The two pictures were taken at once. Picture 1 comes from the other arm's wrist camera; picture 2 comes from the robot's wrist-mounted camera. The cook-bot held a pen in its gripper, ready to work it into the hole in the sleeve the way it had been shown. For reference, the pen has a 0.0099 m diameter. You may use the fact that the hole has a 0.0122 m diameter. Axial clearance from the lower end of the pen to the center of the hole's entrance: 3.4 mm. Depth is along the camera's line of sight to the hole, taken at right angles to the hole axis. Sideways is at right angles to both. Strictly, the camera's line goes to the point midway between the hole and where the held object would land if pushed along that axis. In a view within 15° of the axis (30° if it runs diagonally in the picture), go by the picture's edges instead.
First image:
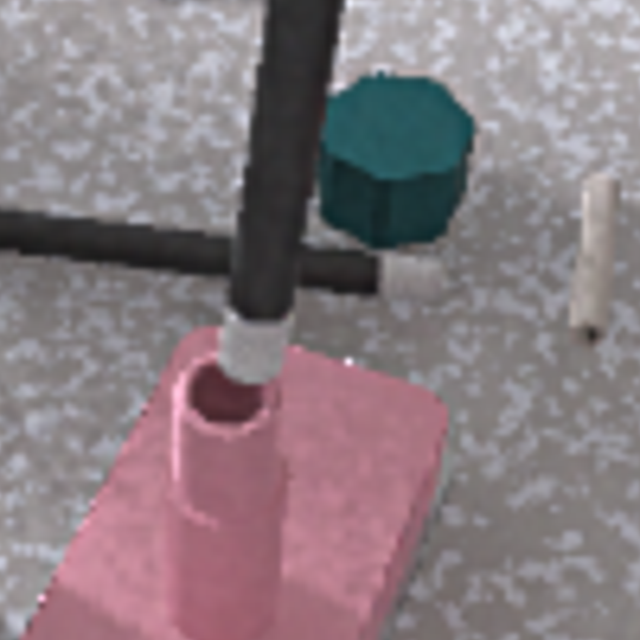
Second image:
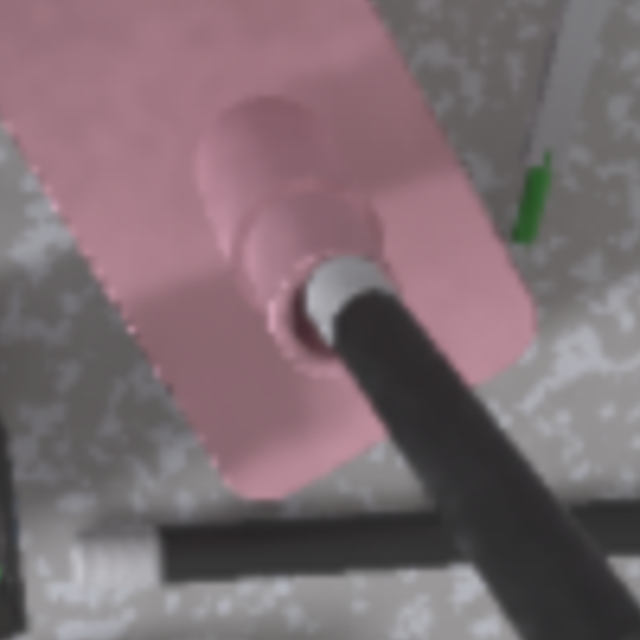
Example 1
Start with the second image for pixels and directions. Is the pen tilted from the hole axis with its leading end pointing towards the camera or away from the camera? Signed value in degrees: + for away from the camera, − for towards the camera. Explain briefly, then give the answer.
If it were straight, the pen would be seen about 25° from end-on
It's seen about 22° from end-on
Its rear end leans 25 - 22 = 3° towards the camera, so its leading end points away from the camera
Final answer: 3
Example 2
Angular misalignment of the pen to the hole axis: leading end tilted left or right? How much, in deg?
Left, 3°
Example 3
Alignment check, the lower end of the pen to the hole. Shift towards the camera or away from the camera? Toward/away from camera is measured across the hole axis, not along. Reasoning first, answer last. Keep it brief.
The second image: leading end at (344, 292), hole at (339, 314)
The first image: leading end at (250, 364), hole at (228, 391)
Let g be the gap along the axis, d the offset away from the second image's camera, and s the offset to the right in the second image
s ≈ 1.8 mm
In the second image it looks -2.1 mm out along the axis: 0.43 g + 0.9 d - 0.01 s = -2.1
In the first image it looks 4.4 mm out along the axis: 0.63 g - 0.72 d - 0.3 s = 4.4
Solving: g = 3.4 mm, d = -3.9 mm
Final answer: Away
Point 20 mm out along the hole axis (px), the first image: (231, 304)
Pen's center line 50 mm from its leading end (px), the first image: (288, 113)
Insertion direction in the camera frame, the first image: [-0.02, 0.60, 0.80]
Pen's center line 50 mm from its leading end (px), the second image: (454, 446)
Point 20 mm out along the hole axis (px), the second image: (372, 381)
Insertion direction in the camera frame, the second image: [-0.21, -0.25, 0.95]
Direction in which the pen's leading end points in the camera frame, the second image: [-0.23, -0.18, 0.96]
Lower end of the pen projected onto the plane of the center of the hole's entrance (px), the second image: (339, 281)
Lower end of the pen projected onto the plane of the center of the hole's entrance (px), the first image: (249, 378)
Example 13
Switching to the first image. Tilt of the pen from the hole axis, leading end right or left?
Left
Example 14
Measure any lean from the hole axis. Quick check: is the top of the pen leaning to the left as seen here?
No.
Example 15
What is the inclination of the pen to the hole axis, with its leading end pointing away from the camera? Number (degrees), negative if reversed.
-2
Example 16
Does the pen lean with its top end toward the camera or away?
away
